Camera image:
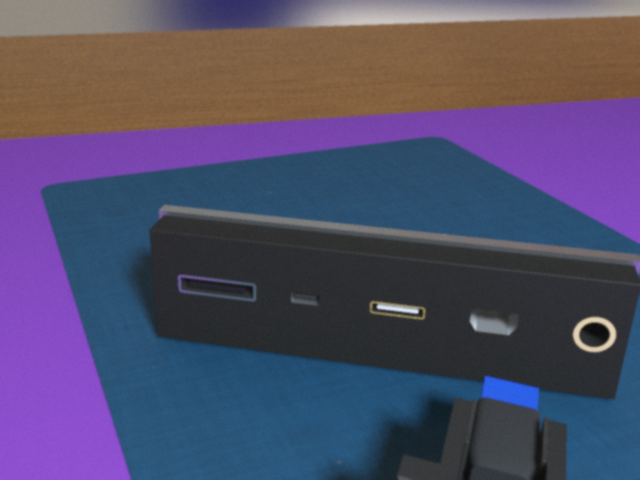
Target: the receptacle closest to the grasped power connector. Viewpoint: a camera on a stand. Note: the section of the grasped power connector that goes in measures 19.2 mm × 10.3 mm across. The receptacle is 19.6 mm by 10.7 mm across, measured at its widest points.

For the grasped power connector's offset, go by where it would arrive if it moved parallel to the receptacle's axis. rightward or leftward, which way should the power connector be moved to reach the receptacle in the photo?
leftward
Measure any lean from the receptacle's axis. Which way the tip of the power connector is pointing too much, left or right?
It points too much to the right.
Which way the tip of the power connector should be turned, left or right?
It should be turned to the left.
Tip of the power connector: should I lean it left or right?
Left.
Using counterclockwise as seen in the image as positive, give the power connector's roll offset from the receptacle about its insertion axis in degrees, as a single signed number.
-3
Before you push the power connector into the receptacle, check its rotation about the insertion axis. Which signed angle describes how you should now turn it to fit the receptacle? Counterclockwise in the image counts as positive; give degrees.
+3°
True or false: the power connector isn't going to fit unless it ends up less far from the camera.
True
